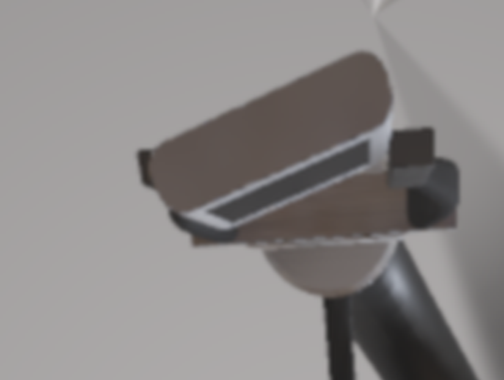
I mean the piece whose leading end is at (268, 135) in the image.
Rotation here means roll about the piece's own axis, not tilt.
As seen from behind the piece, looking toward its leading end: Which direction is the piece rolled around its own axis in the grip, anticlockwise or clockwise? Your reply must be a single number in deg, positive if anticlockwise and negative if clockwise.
-17
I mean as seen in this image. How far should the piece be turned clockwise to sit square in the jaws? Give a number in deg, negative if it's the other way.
17
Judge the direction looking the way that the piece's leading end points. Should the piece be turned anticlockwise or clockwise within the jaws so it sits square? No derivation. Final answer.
anticlockwise
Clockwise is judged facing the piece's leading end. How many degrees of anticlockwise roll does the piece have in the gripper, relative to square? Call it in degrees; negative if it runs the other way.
17
